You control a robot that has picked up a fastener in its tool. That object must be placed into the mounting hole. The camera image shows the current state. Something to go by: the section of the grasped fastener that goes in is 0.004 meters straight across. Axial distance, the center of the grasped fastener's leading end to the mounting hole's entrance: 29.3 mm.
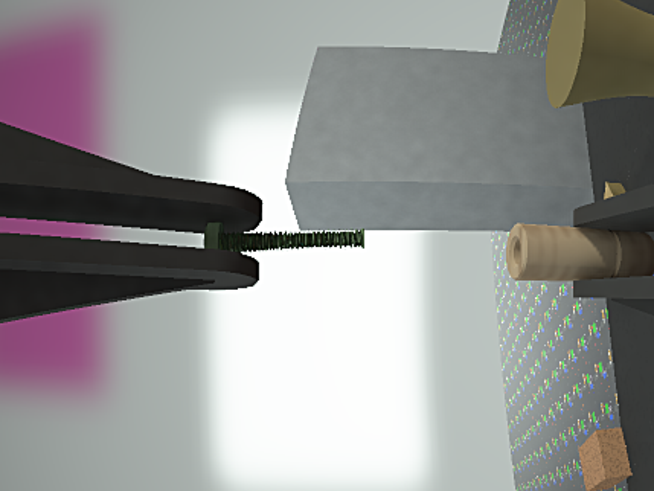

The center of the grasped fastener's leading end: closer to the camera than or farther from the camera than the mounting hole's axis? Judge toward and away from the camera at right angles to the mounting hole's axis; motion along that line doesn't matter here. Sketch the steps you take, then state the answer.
Tip at (364, 238), mounting hole at (514, 251)
Gap along the axis ≈ 29.3 mm
Pushed straight in, it lands at (510, 243)
Its miss has a component of 5.0 px farther from the camera
Scale that way ≈ 1.74 px/mm
Offset = 5.0 / 1.74 = 2.9 mm
=> farther

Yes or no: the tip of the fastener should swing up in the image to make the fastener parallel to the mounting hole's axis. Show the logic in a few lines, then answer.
Tip at (364, 238)
20 mm back along its center line: (258, 241)
If it were straight, that would be at (259, 236)
The difference has a component of 5.1 px down in the image
At about 5.61 px/mm, that's 5.1 / 5.61 = 0.9 mm
Its rear end leans asin(0.9 / 20) = 3° that way, so its tip points up in the image
=> no

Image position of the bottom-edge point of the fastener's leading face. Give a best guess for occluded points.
(364, 249)

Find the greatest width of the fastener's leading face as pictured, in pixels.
21

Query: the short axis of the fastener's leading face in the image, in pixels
2

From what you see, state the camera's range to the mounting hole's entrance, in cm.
10.4 cm

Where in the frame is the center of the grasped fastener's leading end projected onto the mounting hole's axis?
(364, 247)

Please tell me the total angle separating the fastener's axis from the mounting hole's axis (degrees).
3
